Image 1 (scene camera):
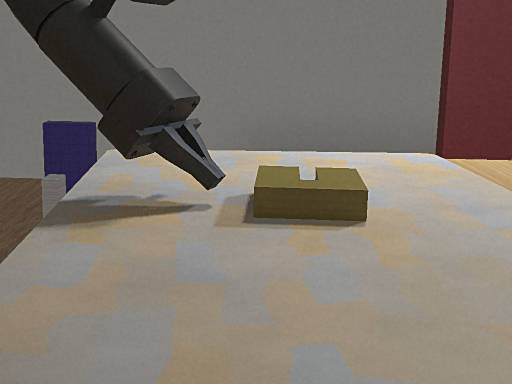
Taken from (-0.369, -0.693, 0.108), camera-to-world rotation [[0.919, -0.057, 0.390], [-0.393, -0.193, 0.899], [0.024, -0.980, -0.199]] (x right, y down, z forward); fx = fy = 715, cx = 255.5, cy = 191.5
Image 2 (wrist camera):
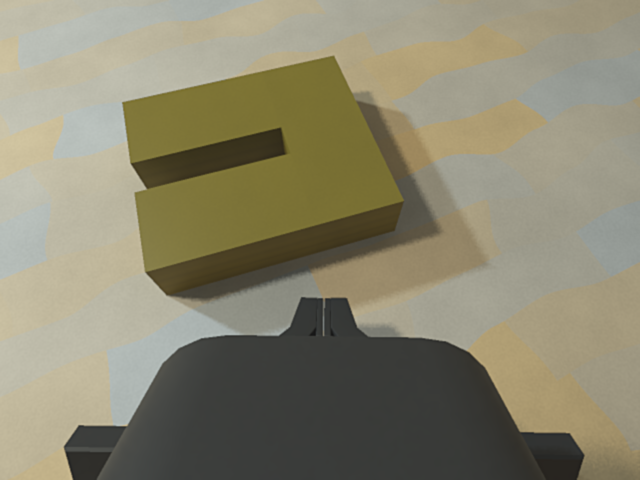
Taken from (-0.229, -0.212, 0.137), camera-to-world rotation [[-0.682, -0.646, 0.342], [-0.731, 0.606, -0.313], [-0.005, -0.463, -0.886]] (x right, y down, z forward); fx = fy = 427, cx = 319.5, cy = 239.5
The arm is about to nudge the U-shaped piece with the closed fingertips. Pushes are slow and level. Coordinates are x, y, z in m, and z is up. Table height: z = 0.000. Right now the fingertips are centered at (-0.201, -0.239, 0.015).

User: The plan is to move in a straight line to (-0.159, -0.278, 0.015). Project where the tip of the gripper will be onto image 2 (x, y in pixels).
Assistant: (324, 159)

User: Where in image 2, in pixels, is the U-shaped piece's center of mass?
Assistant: (262, 164)

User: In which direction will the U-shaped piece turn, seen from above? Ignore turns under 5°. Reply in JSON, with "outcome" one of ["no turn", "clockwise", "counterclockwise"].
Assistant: {"outcome": "counterclockwise"}
